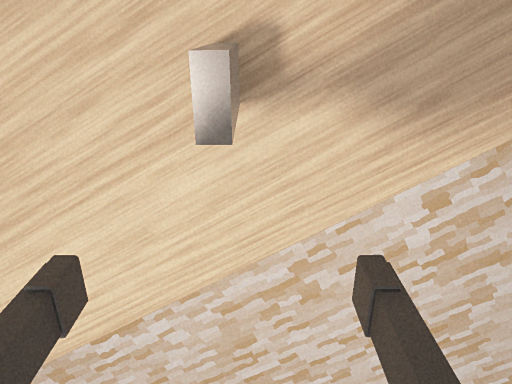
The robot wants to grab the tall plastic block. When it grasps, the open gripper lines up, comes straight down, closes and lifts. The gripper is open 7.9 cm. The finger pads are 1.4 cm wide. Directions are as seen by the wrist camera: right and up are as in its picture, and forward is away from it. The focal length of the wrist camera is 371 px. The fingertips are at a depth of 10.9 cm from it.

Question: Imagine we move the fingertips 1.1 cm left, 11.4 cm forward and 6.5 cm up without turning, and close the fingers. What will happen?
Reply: It's held firmly, and lifts cleanly.

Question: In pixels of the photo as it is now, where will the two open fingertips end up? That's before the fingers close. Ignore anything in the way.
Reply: [153, 125] and [285, 125]

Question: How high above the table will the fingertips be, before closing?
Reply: 7.5 cm

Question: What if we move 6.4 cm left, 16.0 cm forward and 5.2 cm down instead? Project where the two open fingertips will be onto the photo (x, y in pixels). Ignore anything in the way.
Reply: [98, 298] and [207, 298]

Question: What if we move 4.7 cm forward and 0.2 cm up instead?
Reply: [136, 246] and [324, 246]
